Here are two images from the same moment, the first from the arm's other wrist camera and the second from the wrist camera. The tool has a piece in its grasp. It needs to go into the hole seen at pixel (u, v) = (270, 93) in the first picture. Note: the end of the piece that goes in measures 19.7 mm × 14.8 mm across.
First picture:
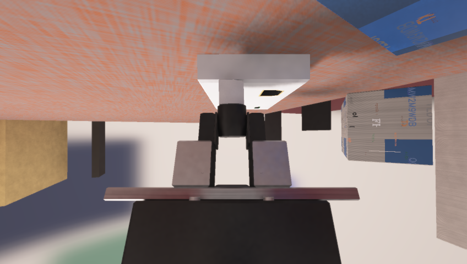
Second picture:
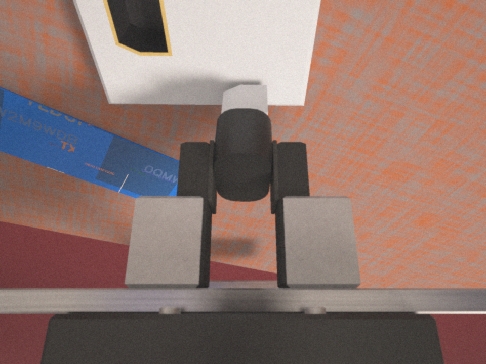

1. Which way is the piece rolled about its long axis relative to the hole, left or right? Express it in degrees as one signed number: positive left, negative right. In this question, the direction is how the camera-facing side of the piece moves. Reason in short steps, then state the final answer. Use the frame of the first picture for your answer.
Across its leading end, its midline runs from [219, 85] to [243, 84]
Matched to the hole, that would run from [219, 85] to [243, 84]
So it's rolled about 0°
Answer: 0

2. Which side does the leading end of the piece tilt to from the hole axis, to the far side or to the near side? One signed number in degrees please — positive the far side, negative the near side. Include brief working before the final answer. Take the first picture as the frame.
If it were straight, the piece would be seen about 74° from end-on
It's seen about 70° from end-on
Its rear end leans 74 - 70 = 4° to the near side, so its leading end points to the far side
Answer: 4

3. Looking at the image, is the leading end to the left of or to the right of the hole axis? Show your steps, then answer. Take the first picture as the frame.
Leading end at [231, 85], hole at [270, 93]
Gap along the axis ≈ 1.6 mm
Pushed straight in, it lands at [231, 82]
Its miss has a component of 38.8 px left
Scale that way ≈ 1.38 px/mm
Offset = 38.8 / 1.38 = 28.1 mm
Answer: Left

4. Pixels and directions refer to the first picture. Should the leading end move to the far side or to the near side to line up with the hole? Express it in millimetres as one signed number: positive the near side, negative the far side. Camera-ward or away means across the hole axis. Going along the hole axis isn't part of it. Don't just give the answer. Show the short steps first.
The first picture: leading end at [231, 85], hole at [270, 93]
The second picture: leading end at [245, 107], hole at [137, 20]
Let g be the gap along the axis, d the offset away from the first picture's camera, and s the offset to the right in the first picture
s ≈ -28.2 mm
In the first picture it looks -6.6 mm out along the axis: 0.97 g + 0.22 d + 0.02 s = -6.6
In the second picture it looks 3.7 mm out along the axis: 0.46 g - 0.62 d + 0.64 s = 3.7
Solving: g = 1.5 mm, d = -34.0 mm
Answer: -34.0
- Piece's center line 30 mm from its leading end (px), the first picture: [232, 131]
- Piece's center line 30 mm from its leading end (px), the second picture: [243, 170]
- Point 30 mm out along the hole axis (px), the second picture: [109, 72]
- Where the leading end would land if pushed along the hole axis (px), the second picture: [245, 105]

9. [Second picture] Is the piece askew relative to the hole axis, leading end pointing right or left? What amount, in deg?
0°

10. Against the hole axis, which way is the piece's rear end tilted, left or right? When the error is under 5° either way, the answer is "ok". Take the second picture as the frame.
ok
